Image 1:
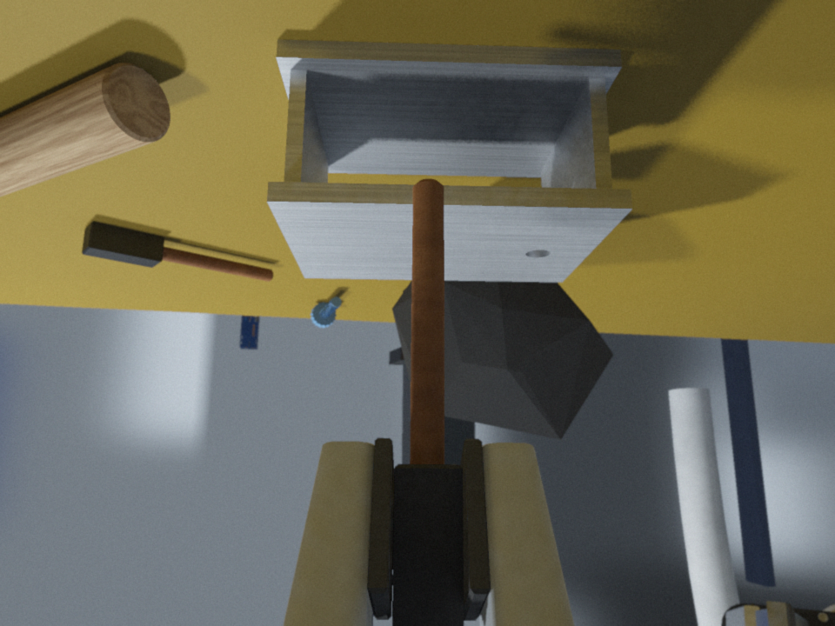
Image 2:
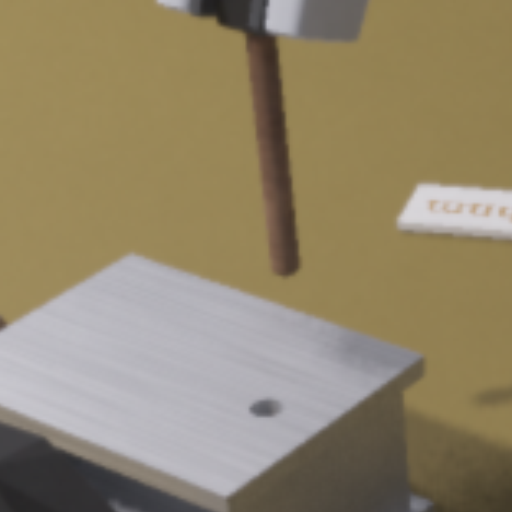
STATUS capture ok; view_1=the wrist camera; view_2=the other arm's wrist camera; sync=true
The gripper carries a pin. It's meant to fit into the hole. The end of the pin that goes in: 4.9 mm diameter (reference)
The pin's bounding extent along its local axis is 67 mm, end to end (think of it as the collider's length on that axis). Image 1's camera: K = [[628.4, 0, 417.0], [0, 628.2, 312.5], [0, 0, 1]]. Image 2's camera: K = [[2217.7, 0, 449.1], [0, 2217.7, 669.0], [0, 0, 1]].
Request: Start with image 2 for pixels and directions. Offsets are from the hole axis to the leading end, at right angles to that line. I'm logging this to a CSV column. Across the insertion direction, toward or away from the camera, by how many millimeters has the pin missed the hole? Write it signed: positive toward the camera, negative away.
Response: -42

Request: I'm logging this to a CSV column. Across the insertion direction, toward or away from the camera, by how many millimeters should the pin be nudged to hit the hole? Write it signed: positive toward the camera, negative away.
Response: 42

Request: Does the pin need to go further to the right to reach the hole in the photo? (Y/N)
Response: N

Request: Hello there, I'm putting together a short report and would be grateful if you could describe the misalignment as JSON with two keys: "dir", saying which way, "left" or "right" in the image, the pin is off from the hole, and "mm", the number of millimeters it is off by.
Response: {"dir": "right", "mm": 5}
